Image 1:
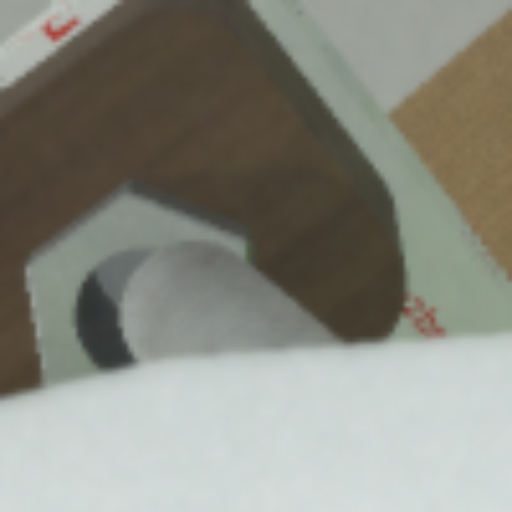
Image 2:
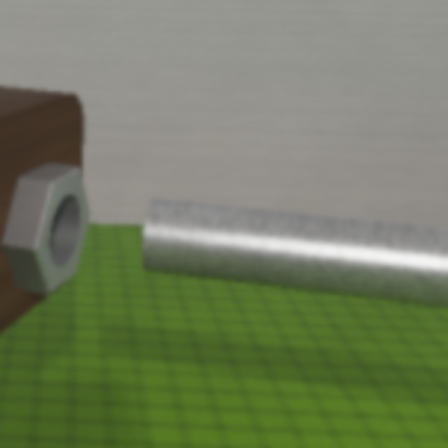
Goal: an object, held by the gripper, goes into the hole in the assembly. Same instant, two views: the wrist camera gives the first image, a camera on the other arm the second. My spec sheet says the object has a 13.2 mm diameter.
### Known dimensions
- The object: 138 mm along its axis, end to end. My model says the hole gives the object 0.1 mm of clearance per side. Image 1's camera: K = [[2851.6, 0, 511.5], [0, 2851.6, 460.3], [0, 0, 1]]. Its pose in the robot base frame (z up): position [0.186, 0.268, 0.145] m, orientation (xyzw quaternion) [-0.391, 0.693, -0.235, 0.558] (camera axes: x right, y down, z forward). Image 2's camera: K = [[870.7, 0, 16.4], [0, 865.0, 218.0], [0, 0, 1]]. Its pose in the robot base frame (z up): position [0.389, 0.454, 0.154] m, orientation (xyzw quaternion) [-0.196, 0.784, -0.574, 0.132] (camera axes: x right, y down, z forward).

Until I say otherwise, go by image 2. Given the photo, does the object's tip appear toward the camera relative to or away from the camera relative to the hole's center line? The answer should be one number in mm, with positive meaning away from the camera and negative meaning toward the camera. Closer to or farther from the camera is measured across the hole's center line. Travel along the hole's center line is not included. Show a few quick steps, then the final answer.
Image 2: tip at (148, 234), hole at (65, 230)
Image 1: tip at (194, 314), hole at (146, 317)
Let g be the gap along the axis, d the offset away from image 2's camera, and s the offset downward in image 2
s ≈ -1.8 mm
In image 2 it looks 14.8 mm out along the axis: 0.92 g + 0.38 d = 14.8
In image 1 it looks 4.1 mm across the axis (right is positive): 0.86 d + 0.51 s = 4.1
Solving: g = 13.7 mm, d = 5.8 mm
Final answer: 5.8

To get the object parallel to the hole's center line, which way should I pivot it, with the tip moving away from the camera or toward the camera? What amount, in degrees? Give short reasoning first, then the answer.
If it were straight, the object would be seen about 73° from end-on
It's seen about 83° from end-on
Its rear end leans 83 - 73 = 10° away from the camera, so its tip points toward the camera
Final answer: 10 degrees away

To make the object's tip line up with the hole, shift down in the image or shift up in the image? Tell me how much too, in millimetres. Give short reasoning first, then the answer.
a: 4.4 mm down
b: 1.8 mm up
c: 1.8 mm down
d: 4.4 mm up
Tip at (148, 234), hole at (65, 230)
Gap along the axis ≈ 13.6 mm
Pushed straight in, it lands at (78, 222)
Its miss has a component of 10.0 px up in the image
Scale that way ≈ 5.43 px/mm
Offset = 10.0 / 5.43 = 1.8 mm
Final answer: c
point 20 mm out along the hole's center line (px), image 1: (134, 370)
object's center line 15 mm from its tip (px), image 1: (213, 336)
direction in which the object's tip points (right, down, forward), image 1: [-0.21, -0.17, 0.96]
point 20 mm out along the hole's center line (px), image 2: (172, 249)
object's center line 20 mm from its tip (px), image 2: (264, 247)
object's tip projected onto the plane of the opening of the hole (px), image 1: (199, 280)
